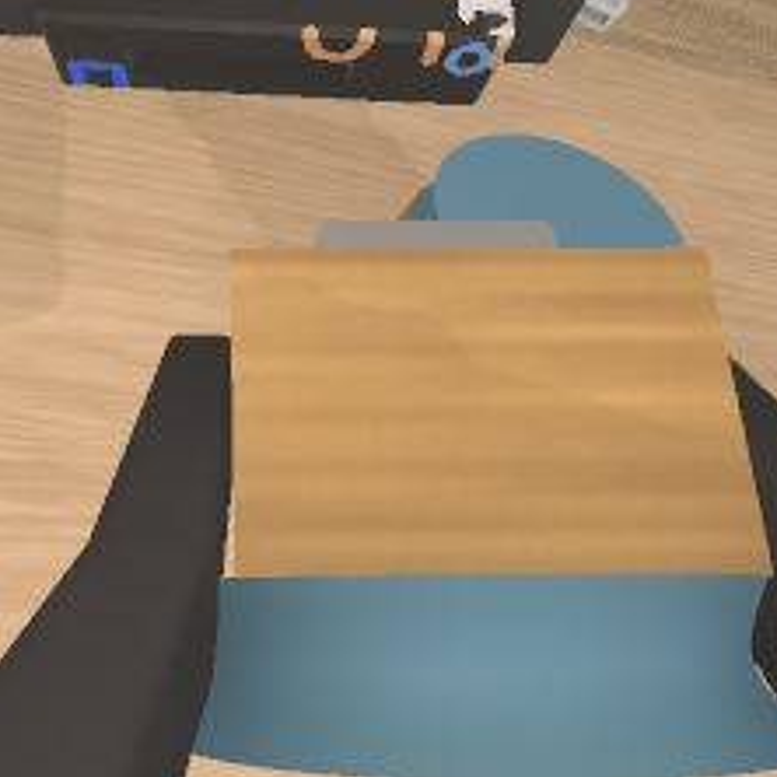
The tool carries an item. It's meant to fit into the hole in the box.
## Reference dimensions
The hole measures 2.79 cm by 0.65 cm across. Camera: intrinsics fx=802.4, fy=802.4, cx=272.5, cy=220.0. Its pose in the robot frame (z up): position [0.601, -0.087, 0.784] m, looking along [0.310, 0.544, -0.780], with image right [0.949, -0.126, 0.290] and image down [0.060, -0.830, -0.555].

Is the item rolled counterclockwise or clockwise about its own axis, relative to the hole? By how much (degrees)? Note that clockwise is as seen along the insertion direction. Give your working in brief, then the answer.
Across its leading end, its midline runs from [321, 230] to [539, 230]
Matched to the hole, that would run from [322, 228] to [537, 231]
So it's rolled about 2° counterclockwise
=> Counterclockwise, 2°
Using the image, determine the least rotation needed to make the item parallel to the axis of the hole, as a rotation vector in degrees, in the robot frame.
[5, 0, -1]
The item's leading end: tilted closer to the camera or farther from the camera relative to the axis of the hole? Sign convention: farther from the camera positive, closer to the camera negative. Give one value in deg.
4
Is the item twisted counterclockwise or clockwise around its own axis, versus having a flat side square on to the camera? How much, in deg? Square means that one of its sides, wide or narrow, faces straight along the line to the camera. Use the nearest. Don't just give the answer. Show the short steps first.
Across its leading end, its midline runs from [321, 230] to [539, 230]
Square to the camera, that would run from [323, 240] to [543, 219]
So it's rolled about 13° clockwise
=> Clockwise, 13°
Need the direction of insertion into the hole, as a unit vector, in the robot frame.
[0.09, 0.96, 0.25]
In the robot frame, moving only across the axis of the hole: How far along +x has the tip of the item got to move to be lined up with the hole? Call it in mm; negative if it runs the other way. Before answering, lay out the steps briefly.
Move right ≈ -23.5 mm, along [0.92, -0.17, 0.34]
Move farther from the camera ≈ -4.9 mm, along [0.37, 0.20, -0.91]
x: -23.5 × 0.92 + -4.9 × 0.37 = -23.4 mm
=> -23.4
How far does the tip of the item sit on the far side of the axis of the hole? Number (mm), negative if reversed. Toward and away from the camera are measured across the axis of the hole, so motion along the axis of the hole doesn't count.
4.9
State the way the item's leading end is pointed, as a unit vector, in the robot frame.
[0.07, 0.98, 0.16]
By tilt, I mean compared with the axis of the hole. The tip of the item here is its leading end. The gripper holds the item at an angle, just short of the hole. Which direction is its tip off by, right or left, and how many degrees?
Left, 3 degrees
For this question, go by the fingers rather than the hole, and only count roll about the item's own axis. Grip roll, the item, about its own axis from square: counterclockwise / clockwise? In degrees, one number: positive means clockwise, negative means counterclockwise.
0
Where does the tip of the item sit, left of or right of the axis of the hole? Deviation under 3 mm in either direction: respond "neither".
Right
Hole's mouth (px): [240, 69]
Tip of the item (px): [430, 230]
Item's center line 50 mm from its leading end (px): [478, 714]
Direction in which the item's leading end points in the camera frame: [0.00, -0.90, 0.43]
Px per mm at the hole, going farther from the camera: 4.3
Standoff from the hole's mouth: 19.4 mm
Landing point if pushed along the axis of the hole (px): [425, 89]
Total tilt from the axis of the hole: 5°
